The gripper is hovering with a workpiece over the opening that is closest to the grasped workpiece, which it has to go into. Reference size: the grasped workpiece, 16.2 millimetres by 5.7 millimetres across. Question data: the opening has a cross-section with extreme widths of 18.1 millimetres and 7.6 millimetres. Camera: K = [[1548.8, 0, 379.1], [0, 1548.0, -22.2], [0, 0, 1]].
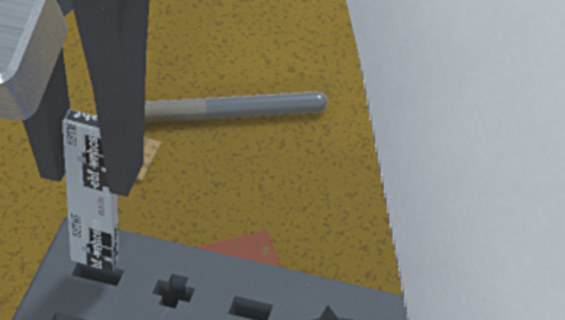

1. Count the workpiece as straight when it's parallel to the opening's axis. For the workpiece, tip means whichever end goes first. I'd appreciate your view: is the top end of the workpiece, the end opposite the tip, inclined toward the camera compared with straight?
Yes
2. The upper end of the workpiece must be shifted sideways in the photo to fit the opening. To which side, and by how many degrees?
Left, 3°
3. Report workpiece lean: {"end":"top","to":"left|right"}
{"end":"top","to":"right"}
